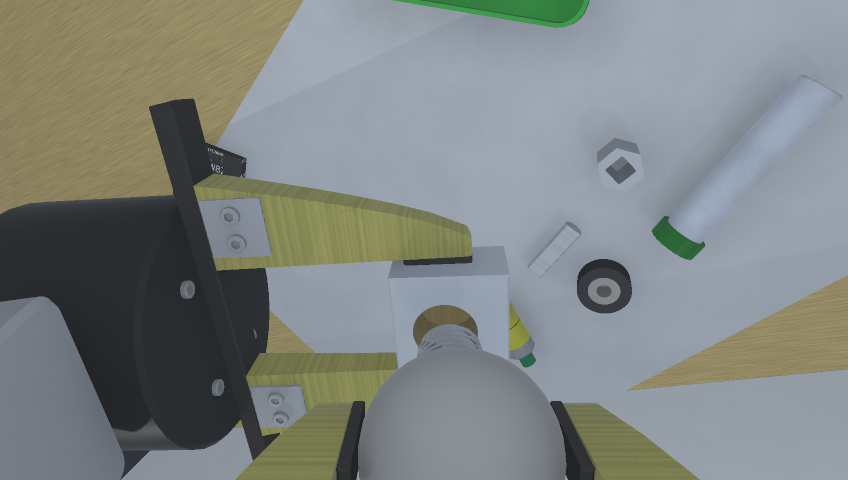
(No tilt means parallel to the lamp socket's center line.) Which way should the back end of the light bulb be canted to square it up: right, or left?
It should be canted left.

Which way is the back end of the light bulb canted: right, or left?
It's canted right.

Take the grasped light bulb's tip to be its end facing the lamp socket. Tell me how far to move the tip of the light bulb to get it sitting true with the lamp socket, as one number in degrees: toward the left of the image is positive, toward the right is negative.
-4°

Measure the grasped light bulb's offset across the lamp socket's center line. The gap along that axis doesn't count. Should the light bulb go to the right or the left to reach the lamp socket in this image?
The left

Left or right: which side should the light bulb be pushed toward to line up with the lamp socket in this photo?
left

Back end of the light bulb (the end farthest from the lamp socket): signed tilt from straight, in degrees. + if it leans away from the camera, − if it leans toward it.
-11°

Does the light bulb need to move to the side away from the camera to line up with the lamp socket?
Yes

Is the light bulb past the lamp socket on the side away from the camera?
No
